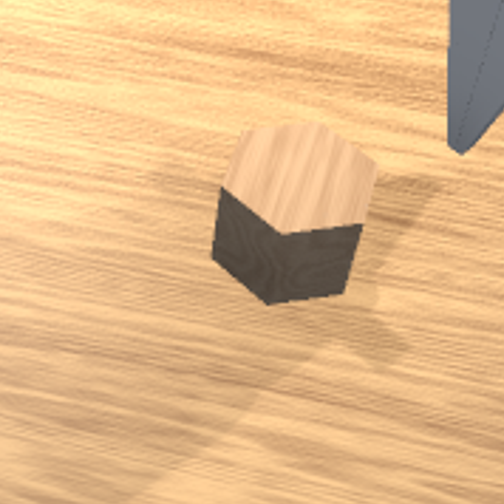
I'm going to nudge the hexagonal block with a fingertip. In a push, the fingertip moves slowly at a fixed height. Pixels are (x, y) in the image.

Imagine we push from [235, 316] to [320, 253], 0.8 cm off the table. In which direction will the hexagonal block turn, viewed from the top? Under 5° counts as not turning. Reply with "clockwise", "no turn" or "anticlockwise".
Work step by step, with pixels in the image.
In the image, it goes mostly right.
The center of mass is at [292, 212]. Projected to the push's height, it's at [288, 231].
The push's line passes below the center of mass.
Pushing right, below the center of mass, turns it counterclockwise.
Answer: anticlockwise
